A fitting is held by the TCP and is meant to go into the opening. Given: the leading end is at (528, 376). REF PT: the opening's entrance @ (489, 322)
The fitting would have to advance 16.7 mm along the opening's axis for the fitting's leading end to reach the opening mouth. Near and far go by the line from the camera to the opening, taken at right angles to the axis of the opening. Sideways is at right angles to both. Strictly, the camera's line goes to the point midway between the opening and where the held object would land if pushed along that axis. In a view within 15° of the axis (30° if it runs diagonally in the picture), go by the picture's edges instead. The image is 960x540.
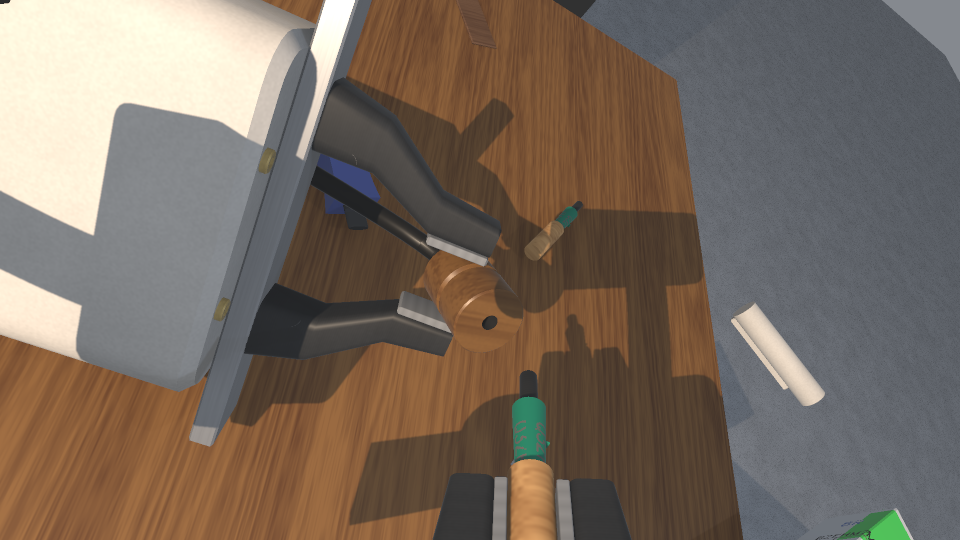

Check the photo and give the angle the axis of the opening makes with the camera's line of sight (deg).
42°
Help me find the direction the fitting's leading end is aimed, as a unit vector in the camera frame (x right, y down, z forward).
[0.05, -0.52, 0.85]
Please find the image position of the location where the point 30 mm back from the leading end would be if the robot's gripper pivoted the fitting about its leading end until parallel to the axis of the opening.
(608, 491)
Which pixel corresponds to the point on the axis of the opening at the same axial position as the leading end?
(522, 369)
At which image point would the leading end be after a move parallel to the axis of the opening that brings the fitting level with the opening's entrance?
(495, 330)
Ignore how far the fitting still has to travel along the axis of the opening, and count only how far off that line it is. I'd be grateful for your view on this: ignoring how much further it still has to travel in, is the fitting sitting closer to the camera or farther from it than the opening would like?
farther
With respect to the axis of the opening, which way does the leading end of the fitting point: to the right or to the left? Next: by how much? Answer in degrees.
Right, 22°
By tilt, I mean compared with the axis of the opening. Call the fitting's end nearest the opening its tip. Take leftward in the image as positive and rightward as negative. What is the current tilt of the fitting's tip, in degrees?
-22°
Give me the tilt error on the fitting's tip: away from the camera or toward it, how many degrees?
Away from the camera, 12°
